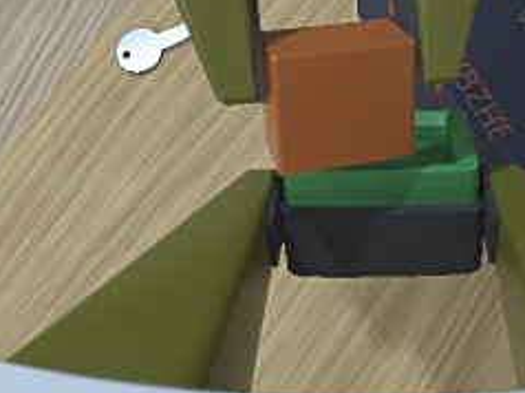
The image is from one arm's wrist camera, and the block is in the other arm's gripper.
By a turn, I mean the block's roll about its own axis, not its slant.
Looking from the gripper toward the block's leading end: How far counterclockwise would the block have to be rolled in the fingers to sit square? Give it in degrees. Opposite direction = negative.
-4
